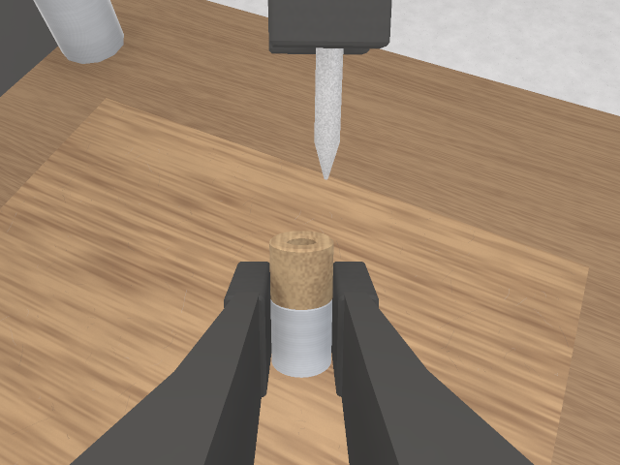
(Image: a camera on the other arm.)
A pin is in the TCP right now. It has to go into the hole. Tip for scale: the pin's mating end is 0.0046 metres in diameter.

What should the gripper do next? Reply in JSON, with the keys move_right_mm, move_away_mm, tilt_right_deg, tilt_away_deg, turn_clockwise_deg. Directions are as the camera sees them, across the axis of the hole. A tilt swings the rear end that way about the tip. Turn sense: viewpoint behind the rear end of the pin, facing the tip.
{"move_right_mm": -4.3, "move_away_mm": -8.1, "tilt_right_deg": -1, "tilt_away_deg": 5, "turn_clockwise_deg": 0}

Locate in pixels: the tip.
[325, 179]

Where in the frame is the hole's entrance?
[301, 239]

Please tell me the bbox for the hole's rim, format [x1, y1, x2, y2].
[286, 235, 316, 244]

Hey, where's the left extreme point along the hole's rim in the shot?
[286, 239]

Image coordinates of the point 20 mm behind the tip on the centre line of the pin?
[329, 63]

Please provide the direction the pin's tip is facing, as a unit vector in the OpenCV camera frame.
[-0.02, 0.93, 0.37]

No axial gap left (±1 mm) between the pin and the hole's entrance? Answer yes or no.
No

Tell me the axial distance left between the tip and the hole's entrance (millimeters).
9 mm

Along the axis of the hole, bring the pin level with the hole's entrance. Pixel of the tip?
[325, 226]

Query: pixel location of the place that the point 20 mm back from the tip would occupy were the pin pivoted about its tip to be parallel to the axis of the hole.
[327, 63]
